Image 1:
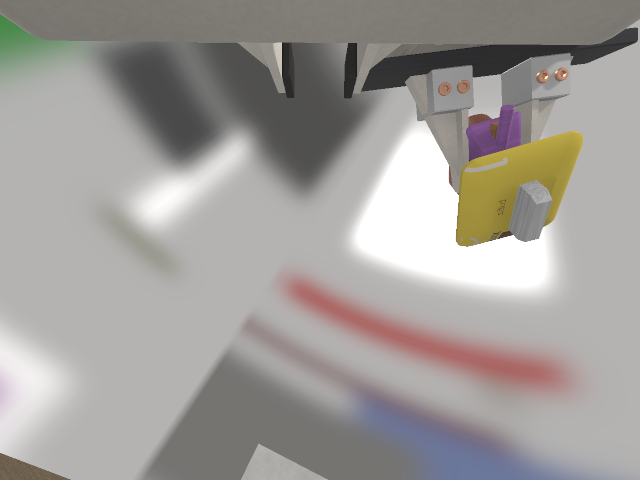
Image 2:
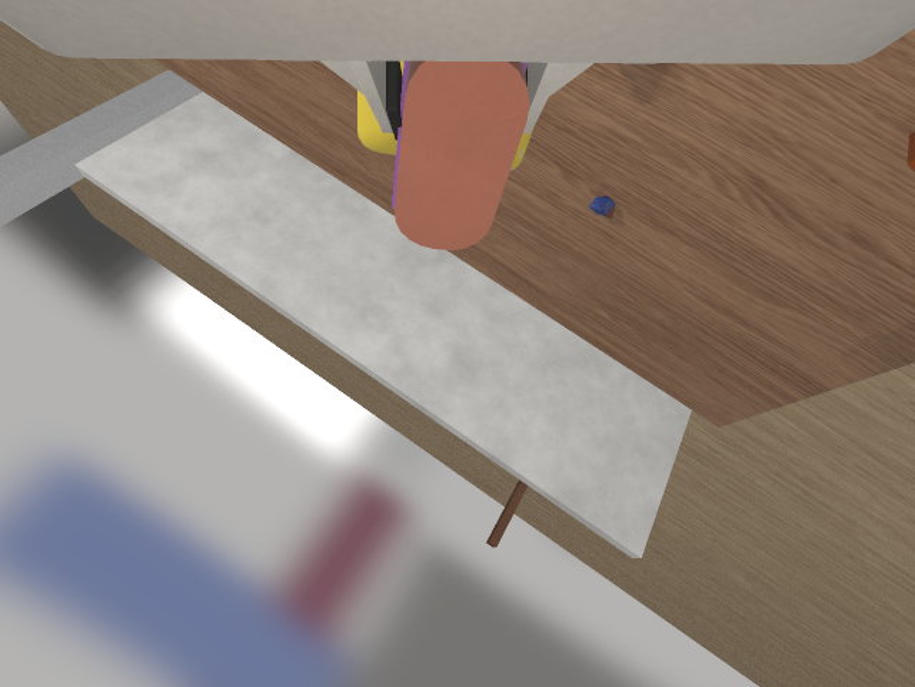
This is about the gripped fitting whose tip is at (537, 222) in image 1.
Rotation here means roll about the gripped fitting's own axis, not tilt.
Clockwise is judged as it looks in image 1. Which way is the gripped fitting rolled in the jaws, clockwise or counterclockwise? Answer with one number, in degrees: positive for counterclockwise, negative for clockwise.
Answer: 10
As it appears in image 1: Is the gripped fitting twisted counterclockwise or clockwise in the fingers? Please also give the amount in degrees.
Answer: Counterclockwise, 10°
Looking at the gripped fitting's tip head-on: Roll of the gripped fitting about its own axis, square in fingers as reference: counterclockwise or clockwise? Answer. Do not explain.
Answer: Counterclockwise
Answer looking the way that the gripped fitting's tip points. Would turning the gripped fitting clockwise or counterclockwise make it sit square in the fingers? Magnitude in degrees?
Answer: Counterclockwise, 10°
